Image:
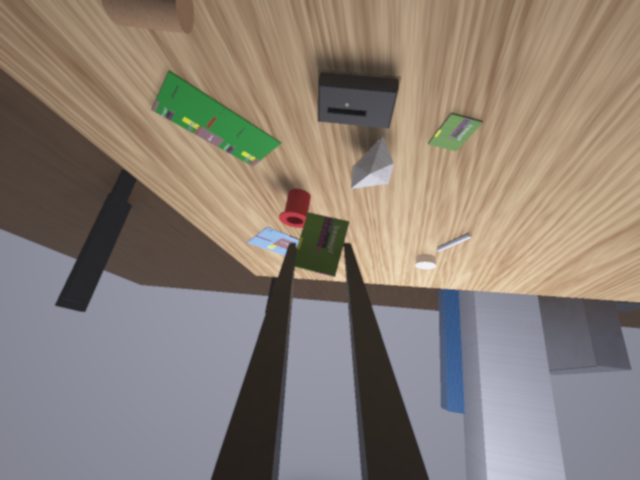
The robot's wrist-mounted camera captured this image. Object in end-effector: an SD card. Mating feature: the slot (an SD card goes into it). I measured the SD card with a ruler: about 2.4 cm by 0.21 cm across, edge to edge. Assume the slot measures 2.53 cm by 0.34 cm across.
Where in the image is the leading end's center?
(328, 217)
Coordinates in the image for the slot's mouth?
(346, 111)
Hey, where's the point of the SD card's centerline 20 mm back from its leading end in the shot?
(319, 250)
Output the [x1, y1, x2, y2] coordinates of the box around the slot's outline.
[327, 107, 366, 115]
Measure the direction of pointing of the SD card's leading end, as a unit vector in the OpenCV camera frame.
[0.26, -0.92, 0.30]
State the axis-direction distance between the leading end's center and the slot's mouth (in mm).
78.0
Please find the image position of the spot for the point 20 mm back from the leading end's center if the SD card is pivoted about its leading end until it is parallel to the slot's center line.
(324, 246)
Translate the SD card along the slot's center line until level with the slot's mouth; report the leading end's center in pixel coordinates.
(341, 131)
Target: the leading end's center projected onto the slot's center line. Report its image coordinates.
(333, 199)
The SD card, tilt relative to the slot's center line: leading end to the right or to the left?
Right
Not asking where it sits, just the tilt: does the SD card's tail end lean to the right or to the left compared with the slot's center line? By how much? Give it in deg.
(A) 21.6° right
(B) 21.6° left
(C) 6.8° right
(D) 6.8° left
D
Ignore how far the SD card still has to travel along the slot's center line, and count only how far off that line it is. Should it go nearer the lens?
Yes
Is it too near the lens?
No
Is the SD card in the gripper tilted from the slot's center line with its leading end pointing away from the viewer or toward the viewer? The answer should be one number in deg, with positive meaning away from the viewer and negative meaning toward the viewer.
-16.4
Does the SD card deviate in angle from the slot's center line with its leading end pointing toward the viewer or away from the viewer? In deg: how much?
16.4° toward
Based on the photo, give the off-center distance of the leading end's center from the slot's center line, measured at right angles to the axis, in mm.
15.1
